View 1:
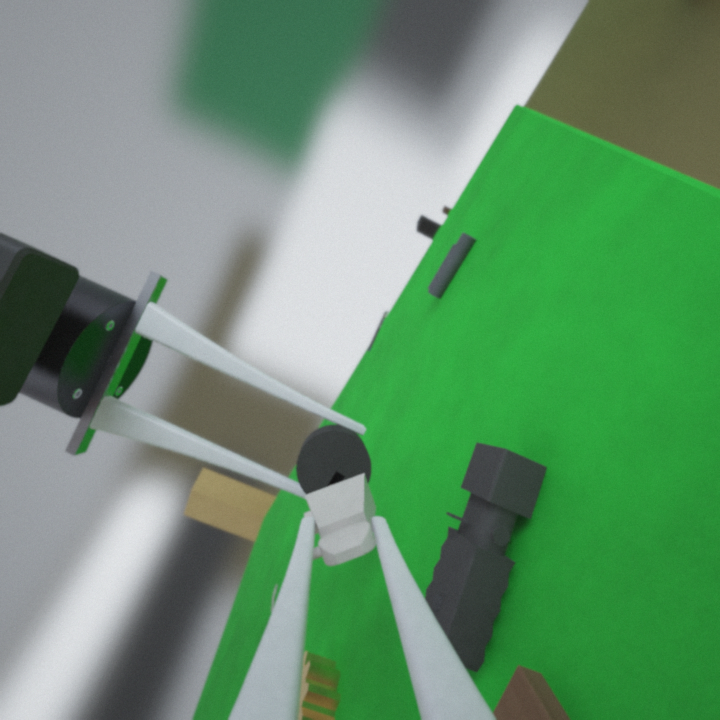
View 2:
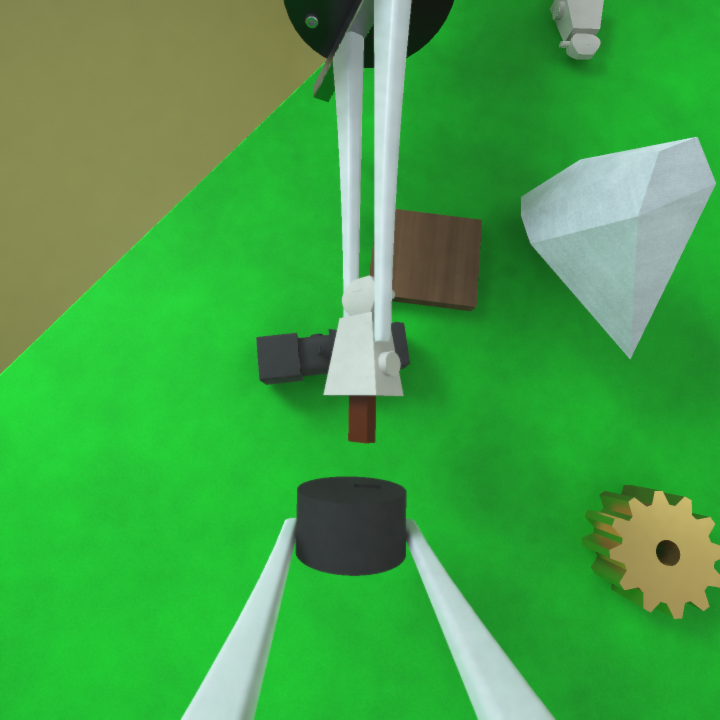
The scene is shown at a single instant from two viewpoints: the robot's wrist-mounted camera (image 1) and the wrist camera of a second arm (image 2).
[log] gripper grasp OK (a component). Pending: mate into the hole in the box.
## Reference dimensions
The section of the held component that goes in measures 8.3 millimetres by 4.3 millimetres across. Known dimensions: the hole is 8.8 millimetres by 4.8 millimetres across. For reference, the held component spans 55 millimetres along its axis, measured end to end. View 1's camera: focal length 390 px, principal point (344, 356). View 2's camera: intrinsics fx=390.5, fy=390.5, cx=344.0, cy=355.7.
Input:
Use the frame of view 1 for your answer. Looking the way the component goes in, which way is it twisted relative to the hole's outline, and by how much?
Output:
Clockwise, 40°
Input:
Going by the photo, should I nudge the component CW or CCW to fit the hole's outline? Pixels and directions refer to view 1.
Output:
Nudge it 40° CCW.
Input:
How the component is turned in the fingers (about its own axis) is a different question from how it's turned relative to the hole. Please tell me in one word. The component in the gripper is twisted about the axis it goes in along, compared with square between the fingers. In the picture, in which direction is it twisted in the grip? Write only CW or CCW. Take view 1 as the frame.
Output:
CCW
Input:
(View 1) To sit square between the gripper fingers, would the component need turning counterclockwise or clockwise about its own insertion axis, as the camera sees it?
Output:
Clockwise
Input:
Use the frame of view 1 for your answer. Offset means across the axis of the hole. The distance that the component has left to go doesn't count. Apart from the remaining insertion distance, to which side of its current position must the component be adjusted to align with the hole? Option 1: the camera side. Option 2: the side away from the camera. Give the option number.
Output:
2
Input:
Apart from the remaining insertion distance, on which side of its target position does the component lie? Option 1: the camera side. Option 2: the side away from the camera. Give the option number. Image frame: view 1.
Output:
1
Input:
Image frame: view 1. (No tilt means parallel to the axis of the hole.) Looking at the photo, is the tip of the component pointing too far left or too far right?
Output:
It's pointing too far left.
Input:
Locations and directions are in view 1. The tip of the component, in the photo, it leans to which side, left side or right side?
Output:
left
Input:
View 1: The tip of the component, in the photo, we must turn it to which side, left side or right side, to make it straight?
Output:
right
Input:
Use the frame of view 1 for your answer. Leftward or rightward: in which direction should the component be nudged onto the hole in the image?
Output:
Leftward
